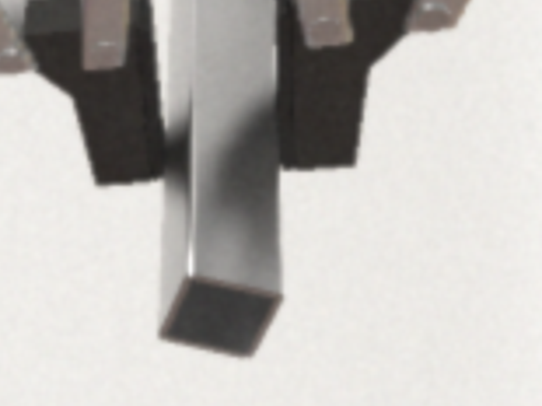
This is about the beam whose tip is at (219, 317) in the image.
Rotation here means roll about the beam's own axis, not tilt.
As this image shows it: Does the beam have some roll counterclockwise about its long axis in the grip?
No
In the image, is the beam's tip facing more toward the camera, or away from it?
Toward
